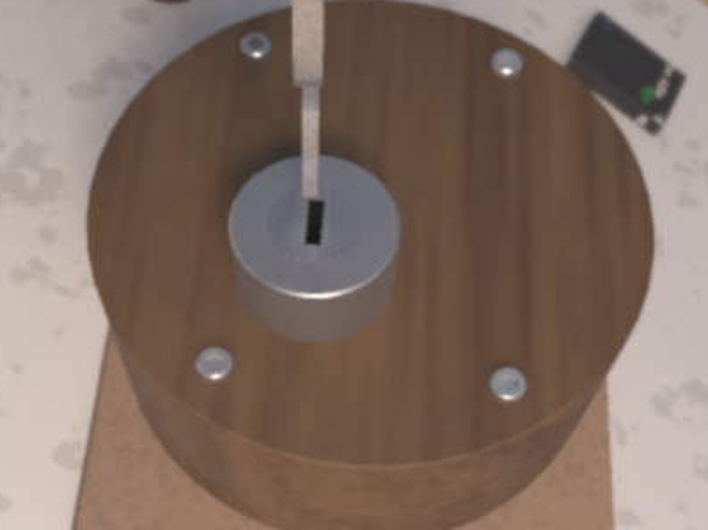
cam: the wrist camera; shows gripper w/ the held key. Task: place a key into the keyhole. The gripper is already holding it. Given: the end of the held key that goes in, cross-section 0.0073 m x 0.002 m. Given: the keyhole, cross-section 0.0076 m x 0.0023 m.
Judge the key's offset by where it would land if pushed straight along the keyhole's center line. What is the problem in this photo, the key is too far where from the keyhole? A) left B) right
A
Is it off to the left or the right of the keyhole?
left
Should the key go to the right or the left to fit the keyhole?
It should go to the right.
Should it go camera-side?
Yes.
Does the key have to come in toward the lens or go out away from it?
in
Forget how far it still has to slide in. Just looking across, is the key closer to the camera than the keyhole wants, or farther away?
farther away
